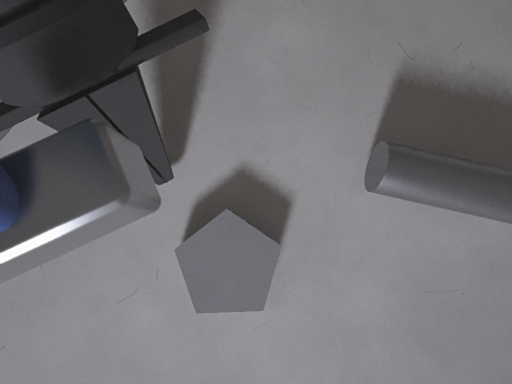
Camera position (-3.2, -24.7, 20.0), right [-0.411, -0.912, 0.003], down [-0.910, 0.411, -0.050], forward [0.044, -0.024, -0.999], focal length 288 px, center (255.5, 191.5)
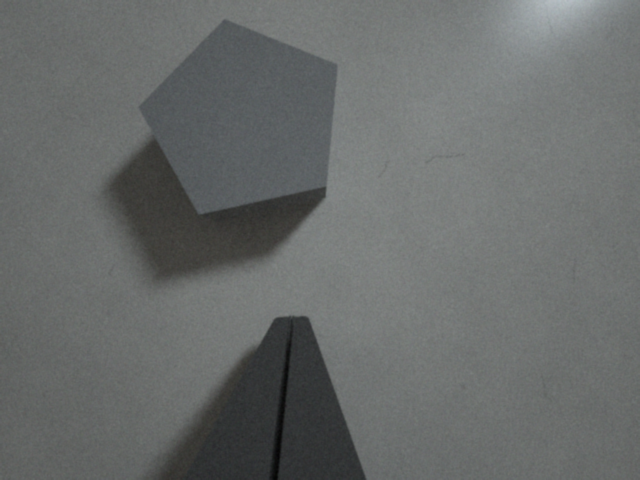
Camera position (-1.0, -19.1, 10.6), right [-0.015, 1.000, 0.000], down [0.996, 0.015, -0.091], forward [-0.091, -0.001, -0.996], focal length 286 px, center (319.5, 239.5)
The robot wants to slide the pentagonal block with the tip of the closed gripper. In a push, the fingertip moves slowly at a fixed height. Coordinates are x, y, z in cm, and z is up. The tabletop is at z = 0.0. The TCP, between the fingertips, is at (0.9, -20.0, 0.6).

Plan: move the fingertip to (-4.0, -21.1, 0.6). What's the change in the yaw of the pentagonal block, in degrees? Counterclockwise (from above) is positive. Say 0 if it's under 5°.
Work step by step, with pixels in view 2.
The push goes from (292, 320) to (265, 182).
In view 2, it goes mostly up.
The center of mass is at (250, 127).
The push's line passes through the center of mass.
Pushing up, through the center of mass, slides it with almost no turn.
Answer: 0
